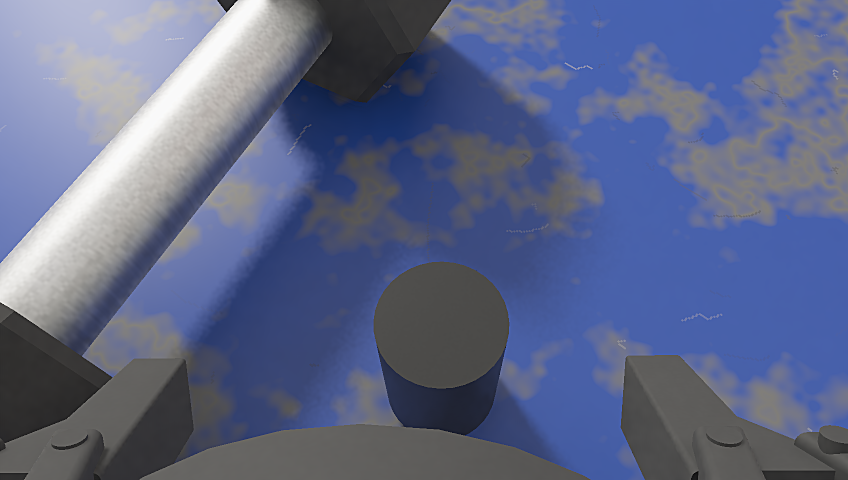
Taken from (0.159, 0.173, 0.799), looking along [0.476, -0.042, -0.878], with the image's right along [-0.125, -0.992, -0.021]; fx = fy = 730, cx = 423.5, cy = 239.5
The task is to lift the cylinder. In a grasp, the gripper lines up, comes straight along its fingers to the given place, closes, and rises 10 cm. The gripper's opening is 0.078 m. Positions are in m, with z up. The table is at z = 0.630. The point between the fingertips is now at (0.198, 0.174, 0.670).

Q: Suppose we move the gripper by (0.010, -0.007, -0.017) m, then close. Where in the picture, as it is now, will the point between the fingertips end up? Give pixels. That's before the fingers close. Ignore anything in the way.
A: (436, 366)

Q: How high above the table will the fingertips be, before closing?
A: 0.023 m

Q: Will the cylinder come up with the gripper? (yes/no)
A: yes

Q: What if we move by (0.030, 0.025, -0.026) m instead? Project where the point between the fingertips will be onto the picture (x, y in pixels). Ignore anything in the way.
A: (289, 313)

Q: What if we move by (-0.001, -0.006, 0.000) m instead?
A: (440, 395)

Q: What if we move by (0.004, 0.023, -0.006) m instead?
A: (283, 397)

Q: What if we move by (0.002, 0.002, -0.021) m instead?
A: (399, 417)
